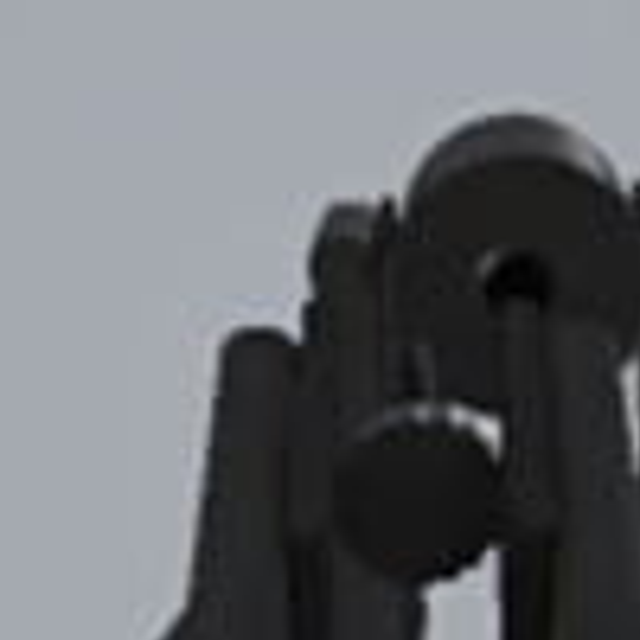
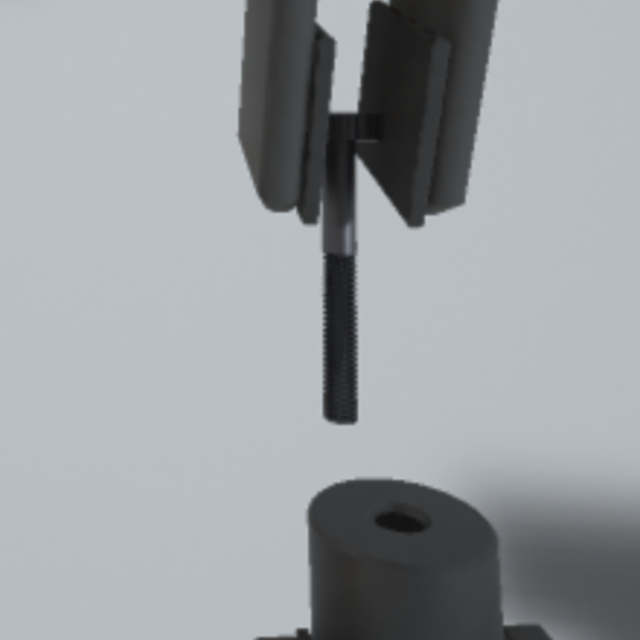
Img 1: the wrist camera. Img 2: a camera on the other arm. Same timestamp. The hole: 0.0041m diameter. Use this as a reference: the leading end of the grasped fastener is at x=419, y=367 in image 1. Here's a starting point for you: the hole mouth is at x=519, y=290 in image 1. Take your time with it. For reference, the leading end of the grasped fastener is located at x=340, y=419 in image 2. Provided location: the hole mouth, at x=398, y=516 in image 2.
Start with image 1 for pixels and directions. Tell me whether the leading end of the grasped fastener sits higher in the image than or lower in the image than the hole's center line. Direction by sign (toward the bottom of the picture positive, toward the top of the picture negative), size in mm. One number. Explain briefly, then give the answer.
Leading end at x=419, y=367, hole at x=519, y=290
Gap along the axis ≈ 9.2 mm
Pushed straight in, it lands at x=424, y=332
Its miss has a component of 42.8 px toward the bottom of the picture
Scale that way ≈ 17.38 px/mm
Offset = 42.8 / 17.38 = 2.5 mm
Answer: 2.5
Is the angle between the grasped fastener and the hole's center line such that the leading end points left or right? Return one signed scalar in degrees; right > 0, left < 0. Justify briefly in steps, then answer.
Leading end at x=419, y=367
20 mm back along its center line: x=419, y=465
If it were straight, that would be at x=403, y=466
The difference has a component of 16.5 px right
At about 23.27 px/mm, that's 16.5 / 23.27 = 0.7 mm
Its back end leans asin(0.7 / 20) = 2° that way, so its leading end points left
Answer: -2
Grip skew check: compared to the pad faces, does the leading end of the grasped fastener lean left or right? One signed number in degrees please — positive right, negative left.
0
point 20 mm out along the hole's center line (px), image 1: x=525, y=366
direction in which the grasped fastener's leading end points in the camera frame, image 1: [0.02, -0.25, 0.97]
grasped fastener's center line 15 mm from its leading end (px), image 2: x=339, y=240
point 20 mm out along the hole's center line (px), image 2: x=388, y=283
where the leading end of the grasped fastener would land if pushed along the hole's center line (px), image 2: x=344, y=531
